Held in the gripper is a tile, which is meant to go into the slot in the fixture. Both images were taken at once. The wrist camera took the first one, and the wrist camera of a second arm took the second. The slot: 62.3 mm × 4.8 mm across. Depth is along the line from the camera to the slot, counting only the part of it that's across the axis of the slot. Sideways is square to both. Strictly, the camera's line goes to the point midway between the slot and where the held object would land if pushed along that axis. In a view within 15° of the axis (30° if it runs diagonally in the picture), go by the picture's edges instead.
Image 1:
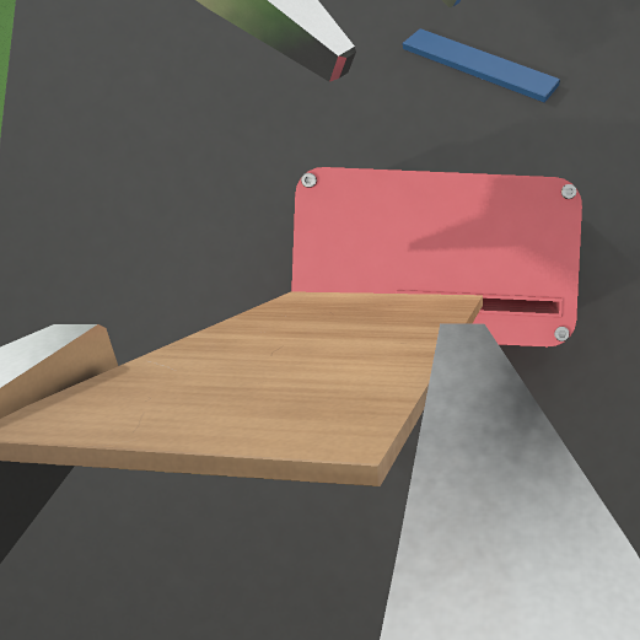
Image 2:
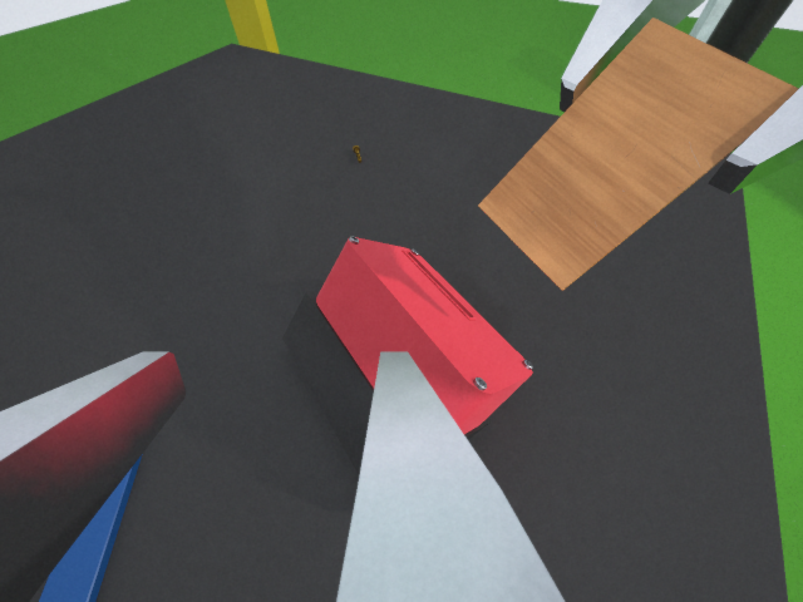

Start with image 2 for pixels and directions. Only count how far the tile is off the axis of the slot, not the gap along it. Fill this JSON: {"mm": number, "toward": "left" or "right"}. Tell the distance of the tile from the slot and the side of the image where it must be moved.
{"mm": 22.5, "toward": "left"}
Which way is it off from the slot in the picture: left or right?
Right
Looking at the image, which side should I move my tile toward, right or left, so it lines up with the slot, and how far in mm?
Left, 22.5 mm
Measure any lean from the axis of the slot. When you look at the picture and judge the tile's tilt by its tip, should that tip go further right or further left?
The tip should go further right.
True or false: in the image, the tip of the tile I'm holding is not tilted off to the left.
False
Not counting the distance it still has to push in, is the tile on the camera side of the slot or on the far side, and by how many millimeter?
On the camera side, 18.4 mm.
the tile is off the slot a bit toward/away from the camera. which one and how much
toward, 18.4 mm
